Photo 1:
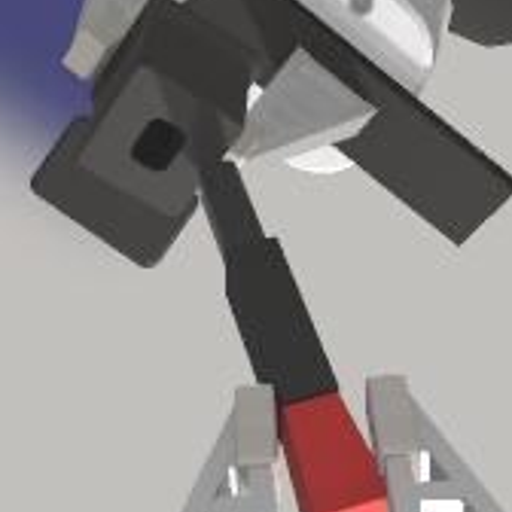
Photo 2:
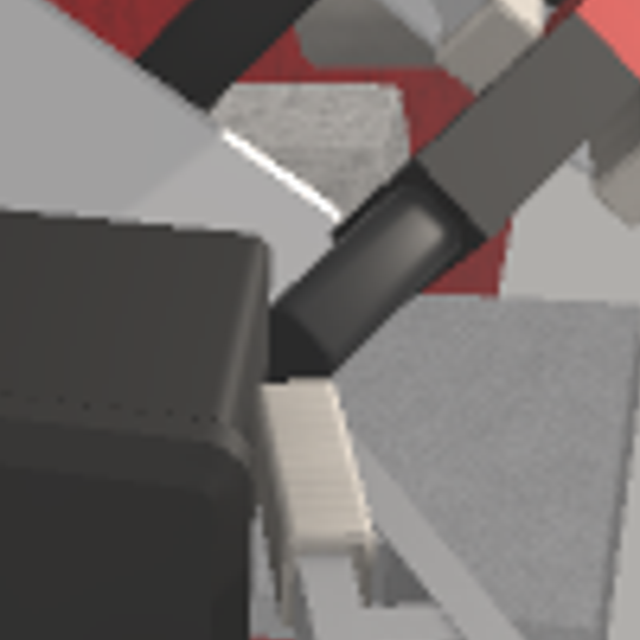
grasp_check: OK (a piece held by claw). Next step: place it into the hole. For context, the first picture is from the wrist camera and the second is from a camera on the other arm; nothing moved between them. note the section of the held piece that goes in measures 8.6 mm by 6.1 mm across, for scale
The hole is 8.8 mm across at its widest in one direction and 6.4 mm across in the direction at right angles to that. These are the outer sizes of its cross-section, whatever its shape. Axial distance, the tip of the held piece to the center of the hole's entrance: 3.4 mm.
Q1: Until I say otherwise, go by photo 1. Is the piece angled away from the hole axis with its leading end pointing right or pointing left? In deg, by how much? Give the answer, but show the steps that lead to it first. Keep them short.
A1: Leading end at [217, 179]
50 mm back along its center line: [327, 464]
If it were straight, that would be at [179, 420]
The difference has a component of 162.1 px right
At about 8.29 px/mm, that's 162.1 / 8.29 = 19.6 mm
Its rear end leans asin(19.6 / 50) = 23° that way, so its leading end points left
Answer: left, 23°

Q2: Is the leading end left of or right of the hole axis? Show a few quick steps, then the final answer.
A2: Leading end at [217, 179], hole at [158, 145]
Gap along the axis ≈ 3.4 mm
Pushed straight in, it lands at [219, 167]
Its miss has a component of 64.2 px right
Scale that way ≈ 6.46 px/mm
Offset = 64.2 / 6.46 = 9.9 mm
Answer: right

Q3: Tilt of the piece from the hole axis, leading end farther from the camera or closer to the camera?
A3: closer

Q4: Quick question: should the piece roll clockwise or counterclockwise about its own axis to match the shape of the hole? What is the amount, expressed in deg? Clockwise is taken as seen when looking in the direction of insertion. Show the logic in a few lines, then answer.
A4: Across its leading end, its midline runs from [198, 183] to [235, 175]
Matched to the hole, that would run from [201, 175] to [232, 183]
So it's rolled about 36° counterclockwise
Answer: clockwise, 36°

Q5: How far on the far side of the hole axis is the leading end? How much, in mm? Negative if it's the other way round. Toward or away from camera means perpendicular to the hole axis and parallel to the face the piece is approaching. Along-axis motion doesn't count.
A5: 1.6
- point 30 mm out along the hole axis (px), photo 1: [127, 265]
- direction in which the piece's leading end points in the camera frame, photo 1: [-0.30, -0.76, 0.57]
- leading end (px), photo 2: [277, 361]
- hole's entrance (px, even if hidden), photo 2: [123, 350]
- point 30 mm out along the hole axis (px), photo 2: [191, 114]
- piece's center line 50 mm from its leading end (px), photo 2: [601, 47]
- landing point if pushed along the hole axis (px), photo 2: [271, 393]
